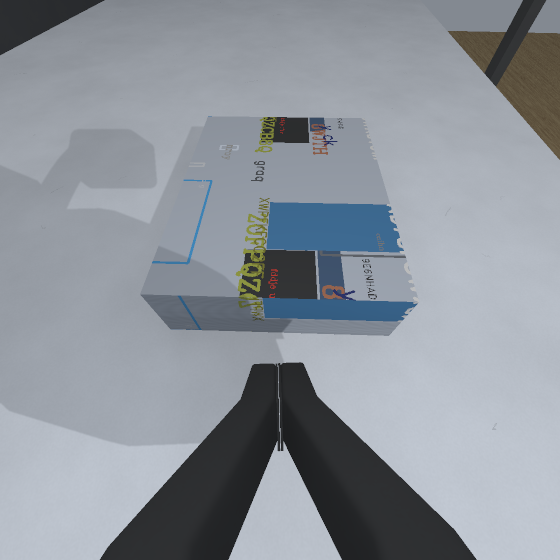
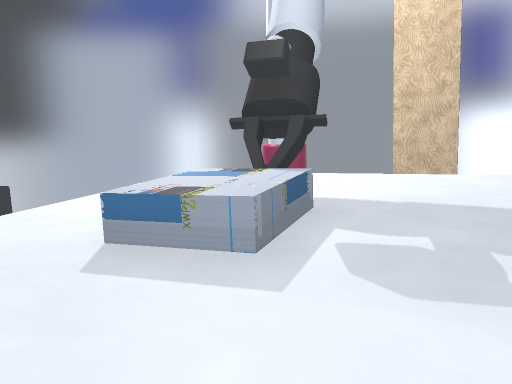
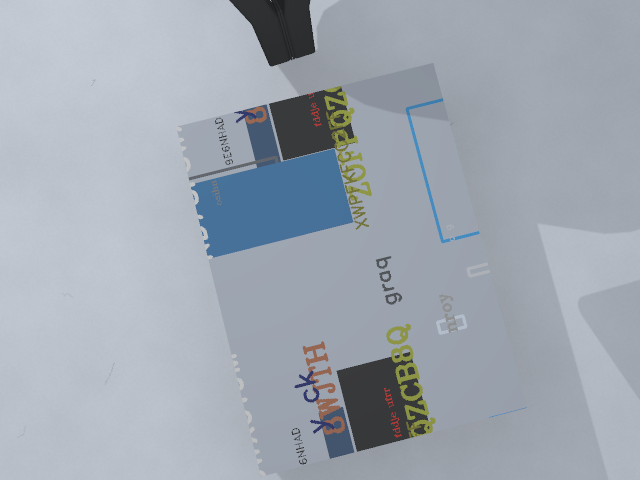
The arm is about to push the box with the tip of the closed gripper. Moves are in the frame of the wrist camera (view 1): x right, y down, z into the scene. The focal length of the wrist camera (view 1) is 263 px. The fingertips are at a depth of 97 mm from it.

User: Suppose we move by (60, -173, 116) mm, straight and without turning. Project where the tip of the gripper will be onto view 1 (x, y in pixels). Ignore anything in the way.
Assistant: (353, 113)

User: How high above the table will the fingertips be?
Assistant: 11 mm

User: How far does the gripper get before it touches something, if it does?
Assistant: About 19 mm
